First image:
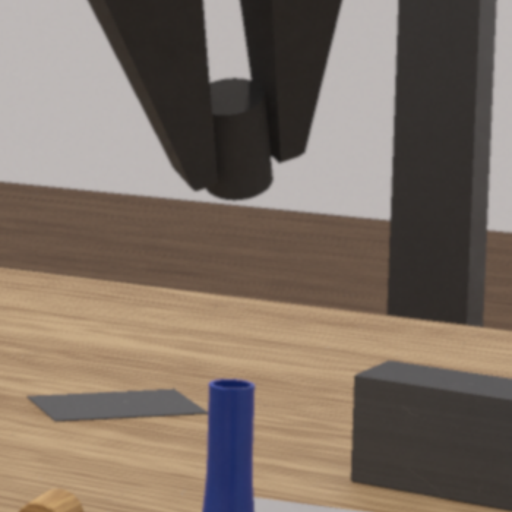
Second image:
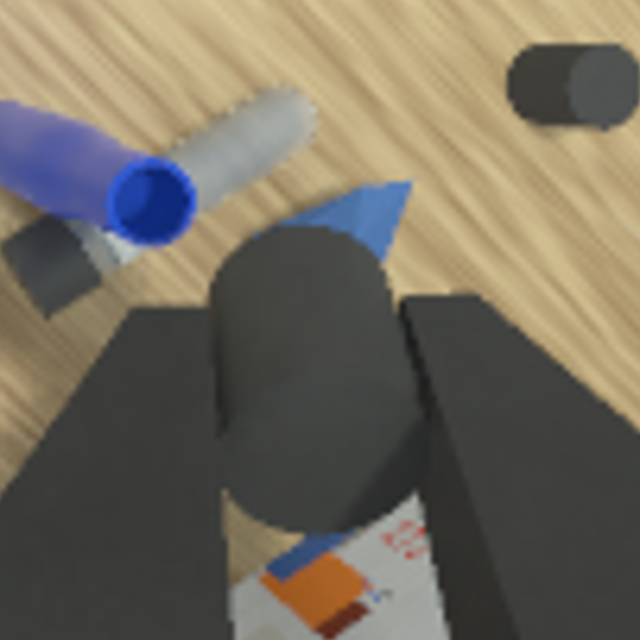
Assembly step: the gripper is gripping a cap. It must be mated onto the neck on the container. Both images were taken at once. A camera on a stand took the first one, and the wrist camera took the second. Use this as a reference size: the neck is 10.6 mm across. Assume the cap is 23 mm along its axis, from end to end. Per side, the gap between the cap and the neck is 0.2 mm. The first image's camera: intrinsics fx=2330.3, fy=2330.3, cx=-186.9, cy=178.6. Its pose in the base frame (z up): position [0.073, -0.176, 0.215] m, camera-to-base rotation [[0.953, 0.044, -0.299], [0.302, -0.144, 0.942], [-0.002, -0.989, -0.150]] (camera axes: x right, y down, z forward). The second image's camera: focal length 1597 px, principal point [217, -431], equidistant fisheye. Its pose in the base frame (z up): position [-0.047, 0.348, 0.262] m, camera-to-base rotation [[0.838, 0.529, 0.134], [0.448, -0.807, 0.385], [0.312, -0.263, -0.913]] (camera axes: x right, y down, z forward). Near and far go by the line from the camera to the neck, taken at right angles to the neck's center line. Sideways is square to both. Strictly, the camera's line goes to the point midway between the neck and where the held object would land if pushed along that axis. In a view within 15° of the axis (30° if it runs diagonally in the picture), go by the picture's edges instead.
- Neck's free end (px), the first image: [231, 384]
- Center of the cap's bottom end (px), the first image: [238, 182]
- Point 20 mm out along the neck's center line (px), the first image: [234, 298]
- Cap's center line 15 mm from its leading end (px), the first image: [232, 126]
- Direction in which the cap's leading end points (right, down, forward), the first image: [0.19, 0.83, 0.53]
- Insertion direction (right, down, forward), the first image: [0.00, 0.99, 0.15]
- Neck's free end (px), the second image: [152, 203]
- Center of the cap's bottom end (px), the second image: [298, 299]
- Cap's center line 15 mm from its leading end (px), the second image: [315, 397]
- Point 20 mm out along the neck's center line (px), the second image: [206, 225]
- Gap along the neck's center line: 47 mm
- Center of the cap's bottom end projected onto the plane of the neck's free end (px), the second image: [145, 229]
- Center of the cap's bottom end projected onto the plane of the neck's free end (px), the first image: [233, 387]
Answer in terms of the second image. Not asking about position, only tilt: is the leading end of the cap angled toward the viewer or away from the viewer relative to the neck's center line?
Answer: Away
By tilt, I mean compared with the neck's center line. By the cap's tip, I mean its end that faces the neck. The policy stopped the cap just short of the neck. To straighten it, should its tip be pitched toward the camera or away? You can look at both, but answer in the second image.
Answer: Its tip should be pitched toward the camera.
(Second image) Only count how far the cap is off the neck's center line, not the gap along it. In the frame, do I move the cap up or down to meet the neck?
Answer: up
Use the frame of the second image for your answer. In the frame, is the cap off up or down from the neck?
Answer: down
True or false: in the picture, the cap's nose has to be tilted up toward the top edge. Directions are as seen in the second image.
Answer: False
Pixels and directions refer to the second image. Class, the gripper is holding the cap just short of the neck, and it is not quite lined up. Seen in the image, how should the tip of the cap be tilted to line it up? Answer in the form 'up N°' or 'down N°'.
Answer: down 26°
